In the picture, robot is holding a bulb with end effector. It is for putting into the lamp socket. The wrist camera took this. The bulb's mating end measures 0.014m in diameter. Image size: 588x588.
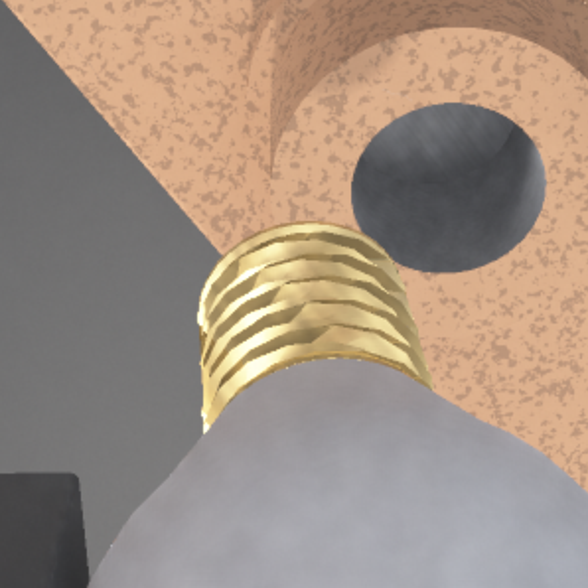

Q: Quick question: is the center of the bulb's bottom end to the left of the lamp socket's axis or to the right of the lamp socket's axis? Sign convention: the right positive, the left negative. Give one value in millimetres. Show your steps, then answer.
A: Leading end at (301, 301), lamp socket at (448, 190)
Gap along the axis ≈ 14.3 mm
Pushed straight in, it lands at (298, 192)
Its miss has a component of 149.5 px to the left
Scale that way ≈ 13.37 px/mm
Offset = 149.5 / 13.37 = 11.2 mm
Answer: -11.2
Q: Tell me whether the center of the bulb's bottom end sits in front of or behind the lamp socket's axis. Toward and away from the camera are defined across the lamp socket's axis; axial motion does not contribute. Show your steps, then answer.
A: Leading end at (301, 301), lamp socket at (448, 190)
Gap along the axis ≈ 14.3 mm
Pushed straight in, it lands at (298, 192)
Its miss has a component of 16.7 px toward the viewer
Scale that way ≈ 11.6 px/mm
Offset = 16.7 / 11.6 = 1.4 mm
Answer: In front
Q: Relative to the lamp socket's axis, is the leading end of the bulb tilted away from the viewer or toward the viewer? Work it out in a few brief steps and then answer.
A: If it were straight, the bulb would be seen about 34° from end-on
It's seen about 39° from end-on
Its back end leans 39 - 34 = 5° away from the viewer, so its leading end points toward the viewer
Answer: Toward
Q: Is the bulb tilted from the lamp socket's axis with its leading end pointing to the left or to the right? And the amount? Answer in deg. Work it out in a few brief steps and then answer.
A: Leading end at (301, 301)
20 mm back along its center line: (339, 533)
If it were straight, that would be at (308, 516)
The difference has a component of 28.6 px to the right
At about 18.7 px/mm, that's 28.6 / 18.7 = 1.5 mm
Its back end leans asin(1.5 / 20) = 4° that way, so its leading end points to the left
Answer: Left, 4 degrees
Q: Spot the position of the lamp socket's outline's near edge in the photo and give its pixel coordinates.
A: (440, 103)
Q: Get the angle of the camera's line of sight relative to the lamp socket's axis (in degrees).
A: 31 degrees
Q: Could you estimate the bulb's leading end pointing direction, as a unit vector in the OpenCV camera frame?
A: [-0.14, -0.48, 0.87]
